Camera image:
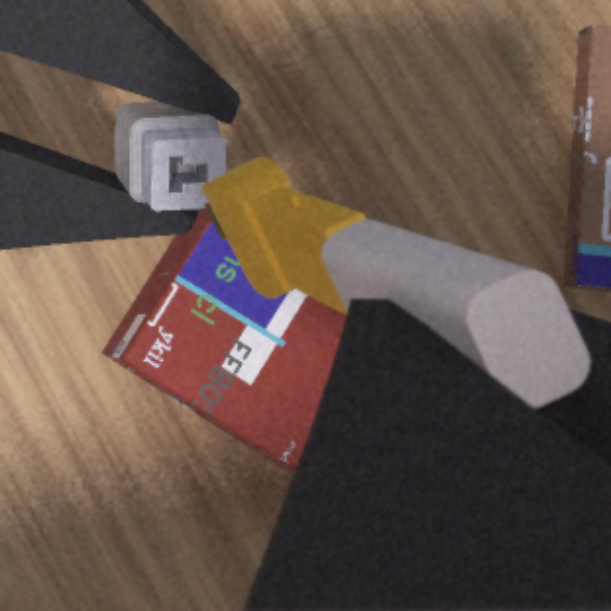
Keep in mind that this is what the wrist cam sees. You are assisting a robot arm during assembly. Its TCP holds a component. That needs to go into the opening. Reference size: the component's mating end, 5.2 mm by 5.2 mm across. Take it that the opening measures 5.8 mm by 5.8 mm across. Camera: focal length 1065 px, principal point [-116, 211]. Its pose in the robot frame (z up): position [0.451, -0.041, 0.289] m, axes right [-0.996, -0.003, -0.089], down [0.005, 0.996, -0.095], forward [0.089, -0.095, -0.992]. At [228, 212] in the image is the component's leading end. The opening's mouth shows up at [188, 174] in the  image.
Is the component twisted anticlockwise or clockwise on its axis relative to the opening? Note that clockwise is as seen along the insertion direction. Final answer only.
anticlockwise

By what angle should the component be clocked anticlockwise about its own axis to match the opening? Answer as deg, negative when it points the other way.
-24.8

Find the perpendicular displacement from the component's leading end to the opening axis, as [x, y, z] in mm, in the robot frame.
[0.7, -0.2, 0.1]

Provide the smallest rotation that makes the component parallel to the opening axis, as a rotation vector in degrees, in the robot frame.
[-10, 0, -1]

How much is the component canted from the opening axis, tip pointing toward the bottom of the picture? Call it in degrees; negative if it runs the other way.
9.9

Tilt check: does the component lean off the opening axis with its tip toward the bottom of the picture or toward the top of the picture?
down

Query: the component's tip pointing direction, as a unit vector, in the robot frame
[0.06, -0.22, -0.97]
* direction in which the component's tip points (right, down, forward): [0.03, -0.12, 0.99]
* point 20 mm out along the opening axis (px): [225, 212]
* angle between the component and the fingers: 8.9°
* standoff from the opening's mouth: 19.2 mm
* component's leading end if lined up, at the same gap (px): [223, 210]
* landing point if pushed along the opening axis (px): [192, 175]
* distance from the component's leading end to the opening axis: 0.7 mm
